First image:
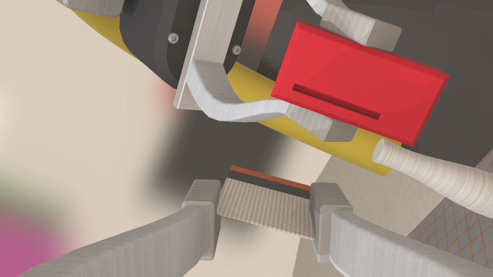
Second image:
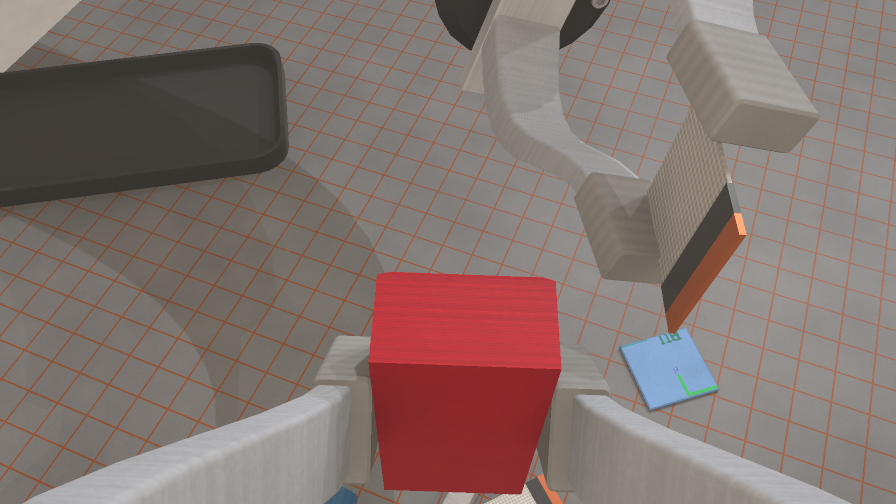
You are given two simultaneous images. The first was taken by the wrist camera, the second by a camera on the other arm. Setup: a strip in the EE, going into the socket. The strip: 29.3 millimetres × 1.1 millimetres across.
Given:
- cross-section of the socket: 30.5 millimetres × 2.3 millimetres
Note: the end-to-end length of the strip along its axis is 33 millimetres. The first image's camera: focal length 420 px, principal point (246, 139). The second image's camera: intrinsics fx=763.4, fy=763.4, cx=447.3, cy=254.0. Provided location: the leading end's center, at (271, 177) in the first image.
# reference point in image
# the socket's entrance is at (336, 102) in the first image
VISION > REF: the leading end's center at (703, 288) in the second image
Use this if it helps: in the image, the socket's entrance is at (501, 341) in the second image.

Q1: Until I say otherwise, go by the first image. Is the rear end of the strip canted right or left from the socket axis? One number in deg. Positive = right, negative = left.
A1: 0

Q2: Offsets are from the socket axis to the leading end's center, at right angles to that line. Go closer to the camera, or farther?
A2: Closer.

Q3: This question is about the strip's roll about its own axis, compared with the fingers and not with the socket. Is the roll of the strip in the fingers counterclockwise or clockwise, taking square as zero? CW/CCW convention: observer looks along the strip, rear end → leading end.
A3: Clockwise

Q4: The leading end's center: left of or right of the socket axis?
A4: Left

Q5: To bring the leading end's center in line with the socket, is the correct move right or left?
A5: Right

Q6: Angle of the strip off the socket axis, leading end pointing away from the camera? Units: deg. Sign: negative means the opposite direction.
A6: 0

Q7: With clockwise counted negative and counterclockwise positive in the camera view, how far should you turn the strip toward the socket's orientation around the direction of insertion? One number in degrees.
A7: -5°
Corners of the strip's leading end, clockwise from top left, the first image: (232, 165), (312, 186), (311, 189), (231, 168)
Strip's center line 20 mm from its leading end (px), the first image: (266, 204)
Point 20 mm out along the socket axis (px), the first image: (341, 119)
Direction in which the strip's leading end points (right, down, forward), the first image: [0.13, -0.33, 0.93]
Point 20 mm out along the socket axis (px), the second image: (499, 246)
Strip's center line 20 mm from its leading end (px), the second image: (684, 193)
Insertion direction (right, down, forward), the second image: [-0.03, 0.81, -0.58]
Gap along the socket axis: 4.6 mm
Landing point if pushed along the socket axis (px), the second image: (708, 313)
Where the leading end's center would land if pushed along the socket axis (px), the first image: (272, 171)

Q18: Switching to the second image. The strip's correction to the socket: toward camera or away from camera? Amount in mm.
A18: Away from camera, 3.6 mm.
